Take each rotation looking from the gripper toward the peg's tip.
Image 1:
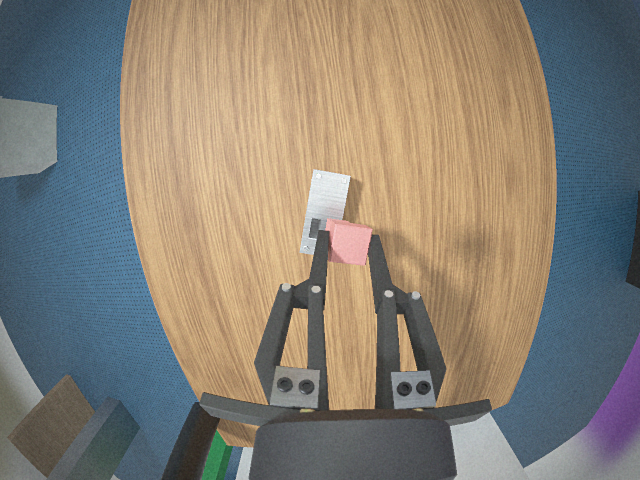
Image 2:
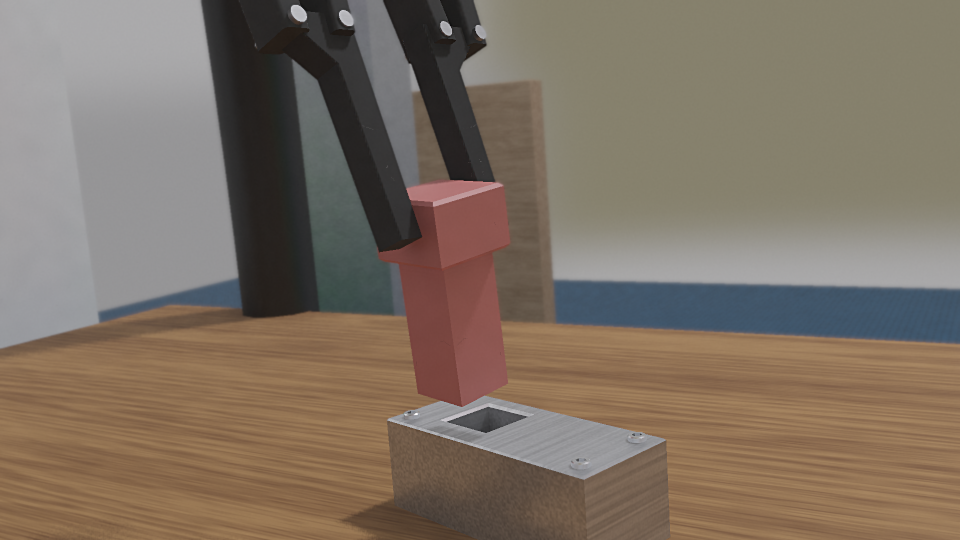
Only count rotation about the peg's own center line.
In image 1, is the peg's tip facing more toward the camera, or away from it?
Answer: Away
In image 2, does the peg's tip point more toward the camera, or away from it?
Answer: Away
